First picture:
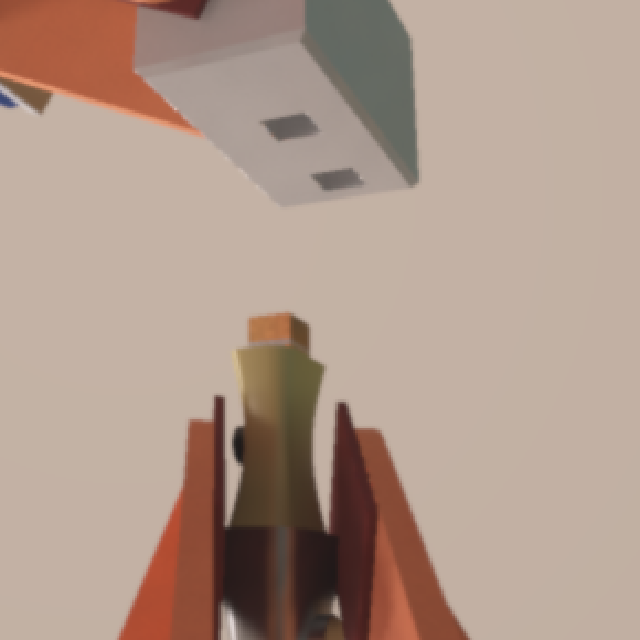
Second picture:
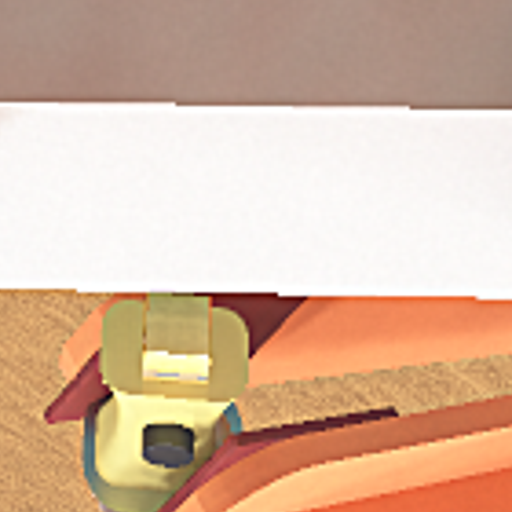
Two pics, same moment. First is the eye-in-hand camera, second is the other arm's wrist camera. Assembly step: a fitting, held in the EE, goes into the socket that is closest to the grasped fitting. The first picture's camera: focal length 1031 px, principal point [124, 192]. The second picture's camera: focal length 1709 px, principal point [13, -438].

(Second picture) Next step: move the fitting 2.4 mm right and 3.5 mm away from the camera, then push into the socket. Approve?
No. Turn the fitting 4 degrees clockwise, as seen from its back end. Then make that move, and slide it straight in.
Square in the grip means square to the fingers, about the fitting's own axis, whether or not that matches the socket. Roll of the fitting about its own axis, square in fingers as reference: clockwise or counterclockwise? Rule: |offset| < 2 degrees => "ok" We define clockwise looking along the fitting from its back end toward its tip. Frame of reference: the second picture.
counterclockwise
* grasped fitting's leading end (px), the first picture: [279, 320]
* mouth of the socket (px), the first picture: [291, 127]
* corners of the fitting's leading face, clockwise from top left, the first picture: [248, 317], [289, 311], [309, 324], [269, 328]
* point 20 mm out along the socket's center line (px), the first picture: [291, 256]
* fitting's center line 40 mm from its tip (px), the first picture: [278, 633]
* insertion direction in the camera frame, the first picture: [0.06, -0.91, 0.40]
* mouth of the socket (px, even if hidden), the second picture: [227, 140]
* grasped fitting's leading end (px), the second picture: [177, 323]
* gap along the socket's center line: 28.1 mm
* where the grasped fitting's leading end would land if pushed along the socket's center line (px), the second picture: [195, 173]
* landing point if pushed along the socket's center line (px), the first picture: [279, 139]
